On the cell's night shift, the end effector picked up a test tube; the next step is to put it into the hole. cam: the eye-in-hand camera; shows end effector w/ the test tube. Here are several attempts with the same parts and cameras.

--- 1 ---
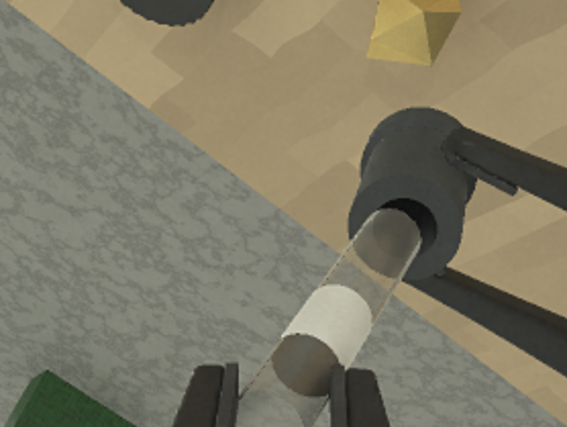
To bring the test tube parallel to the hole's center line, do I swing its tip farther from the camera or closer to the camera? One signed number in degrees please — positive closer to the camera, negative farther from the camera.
-5
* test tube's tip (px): (393, 233)

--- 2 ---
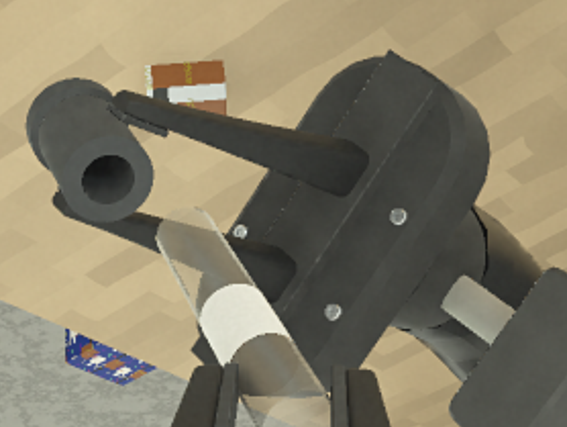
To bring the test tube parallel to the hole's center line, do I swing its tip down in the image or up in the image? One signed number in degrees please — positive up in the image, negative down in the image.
0
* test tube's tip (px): (184, 231)

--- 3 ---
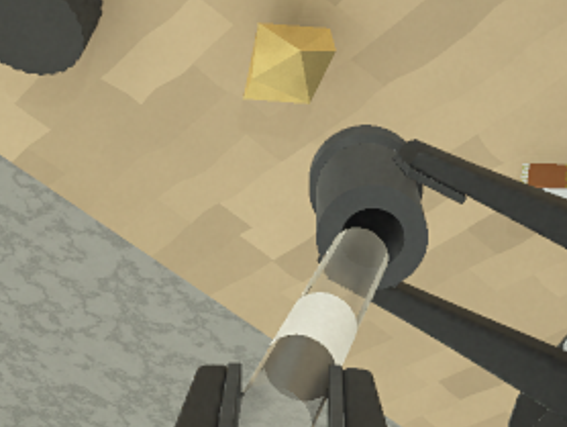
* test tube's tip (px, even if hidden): (360, 253)

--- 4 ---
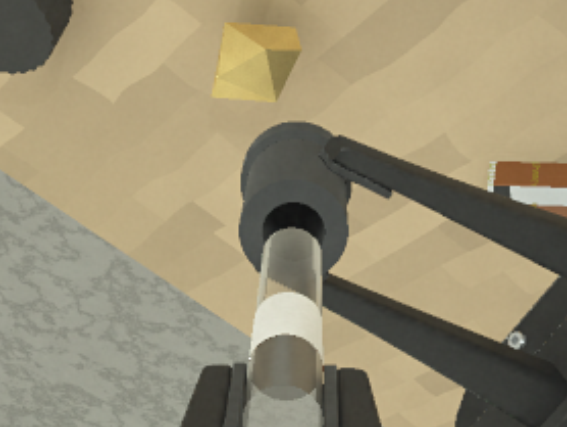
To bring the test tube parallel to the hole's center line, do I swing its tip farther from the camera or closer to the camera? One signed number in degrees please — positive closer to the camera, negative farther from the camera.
0
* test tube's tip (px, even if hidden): (292, 253)

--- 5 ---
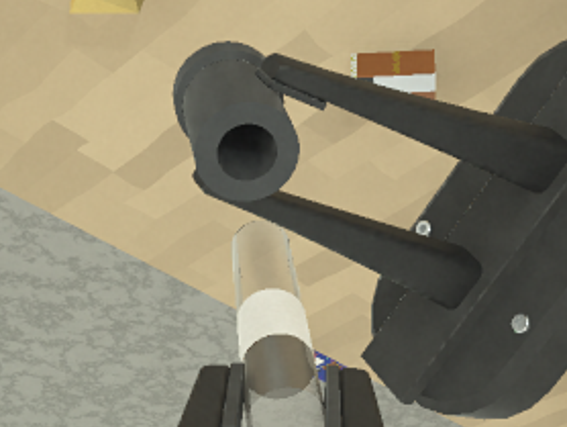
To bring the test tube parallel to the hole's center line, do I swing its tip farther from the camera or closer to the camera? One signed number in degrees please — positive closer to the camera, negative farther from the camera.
5
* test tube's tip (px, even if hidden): (260, 245)

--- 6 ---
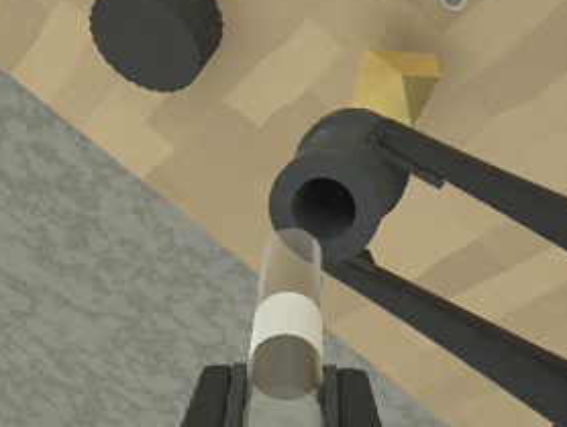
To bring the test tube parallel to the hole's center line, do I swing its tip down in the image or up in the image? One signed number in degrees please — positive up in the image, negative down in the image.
-3
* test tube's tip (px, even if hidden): (292, 253)

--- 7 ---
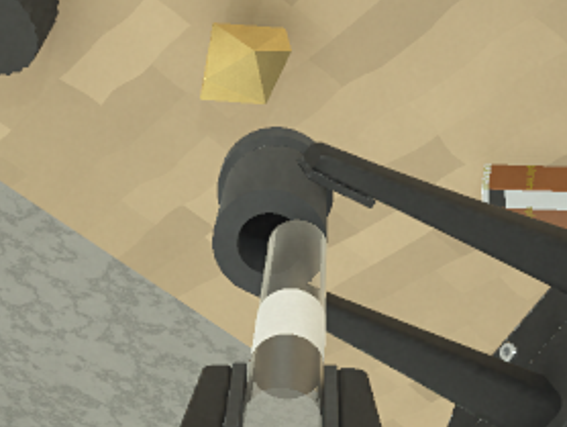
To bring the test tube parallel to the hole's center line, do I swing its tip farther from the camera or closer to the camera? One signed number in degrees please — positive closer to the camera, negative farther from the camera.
-2
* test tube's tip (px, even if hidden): (297, 244)

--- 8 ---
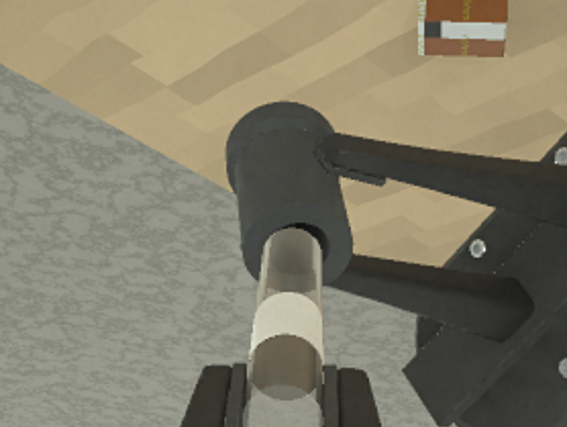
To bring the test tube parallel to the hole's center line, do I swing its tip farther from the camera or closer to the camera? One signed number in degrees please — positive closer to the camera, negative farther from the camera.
15
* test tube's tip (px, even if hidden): (292, 253)
